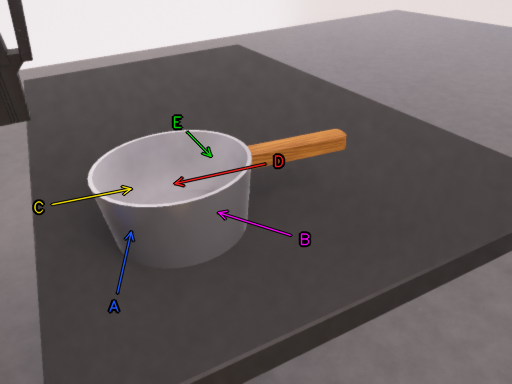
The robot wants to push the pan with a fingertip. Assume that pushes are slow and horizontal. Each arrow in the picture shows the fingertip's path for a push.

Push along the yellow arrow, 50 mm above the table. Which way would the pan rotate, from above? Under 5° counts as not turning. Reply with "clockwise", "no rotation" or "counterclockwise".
no rotation
